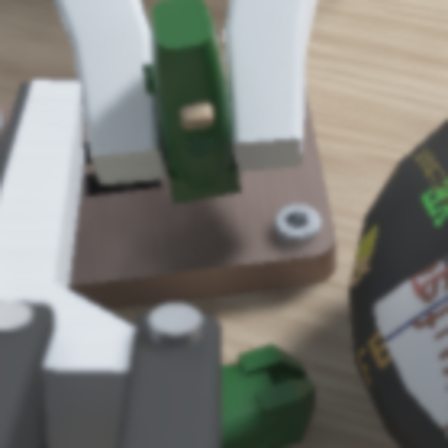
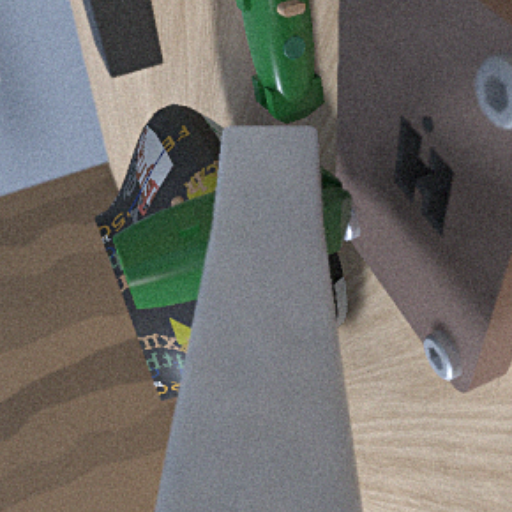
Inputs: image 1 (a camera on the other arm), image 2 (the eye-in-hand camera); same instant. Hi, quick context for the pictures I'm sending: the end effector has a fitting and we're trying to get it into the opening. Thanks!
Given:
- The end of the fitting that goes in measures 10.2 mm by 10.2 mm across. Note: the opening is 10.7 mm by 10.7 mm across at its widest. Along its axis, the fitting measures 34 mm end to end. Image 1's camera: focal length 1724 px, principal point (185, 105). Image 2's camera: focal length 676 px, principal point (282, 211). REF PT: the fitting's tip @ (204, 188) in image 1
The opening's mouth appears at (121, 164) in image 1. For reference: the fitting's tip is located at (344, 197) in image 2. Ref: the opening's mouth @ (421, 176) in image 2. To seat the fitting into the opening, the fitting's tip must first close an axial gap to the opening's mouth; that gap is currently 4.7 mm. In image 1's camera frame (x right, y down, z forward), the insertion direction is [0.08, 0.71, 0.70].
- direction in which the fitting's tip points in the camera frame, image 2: [0.91, -0.31, 0.26]
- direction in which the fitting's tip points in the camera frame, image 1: [0.10, 0.70, 0.71]
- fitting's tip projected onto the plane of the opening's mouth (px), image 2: (372, 187)
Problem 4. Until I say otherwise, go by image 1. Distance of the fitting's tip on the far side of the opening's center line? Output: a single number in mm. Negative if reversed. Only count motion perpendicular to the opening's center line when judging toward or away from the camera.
-12
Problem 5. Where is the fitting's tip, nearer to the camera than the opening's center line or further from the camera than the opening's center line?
nearer
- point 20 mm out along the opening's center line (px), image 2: (279, 229)
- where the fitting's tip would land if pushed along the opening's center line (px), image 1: (206, 209)
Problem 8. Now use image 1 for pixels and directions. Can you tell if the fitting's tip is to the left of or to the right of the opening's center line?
right
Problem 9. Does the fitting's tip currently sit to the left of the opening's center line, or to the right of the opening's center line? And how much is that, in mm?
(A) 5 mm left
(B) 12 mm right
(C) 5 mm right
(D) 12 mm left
B
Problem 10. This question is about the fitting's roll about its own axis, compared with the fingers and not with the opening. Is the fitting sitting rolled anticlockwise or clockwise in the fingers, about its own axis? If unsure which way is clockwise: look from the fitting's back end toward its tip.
anticlockwise
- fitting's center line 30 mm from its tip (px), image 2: (152, 262)
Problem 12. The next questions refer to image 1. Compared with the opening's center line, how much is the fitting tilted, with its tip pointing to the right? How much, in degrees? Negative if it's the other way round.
1
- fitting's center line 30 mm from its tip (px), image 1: (184, 42)
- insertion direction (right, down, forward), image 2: [0.91, -0.33, 0.25]
